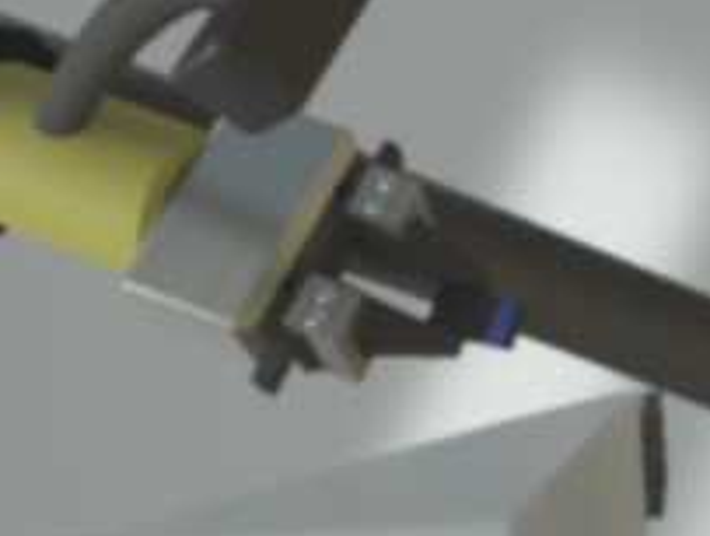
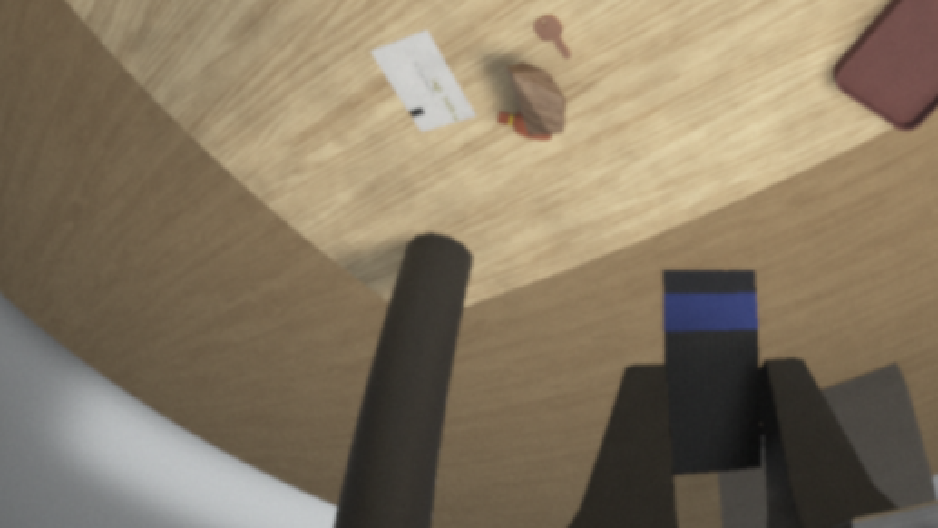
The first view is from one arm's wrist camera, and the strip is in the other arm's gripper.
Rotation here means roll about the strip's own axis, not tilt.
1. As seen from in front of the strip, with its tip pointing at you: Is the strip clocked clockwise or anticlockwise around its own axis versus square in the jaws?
Anticlockwise
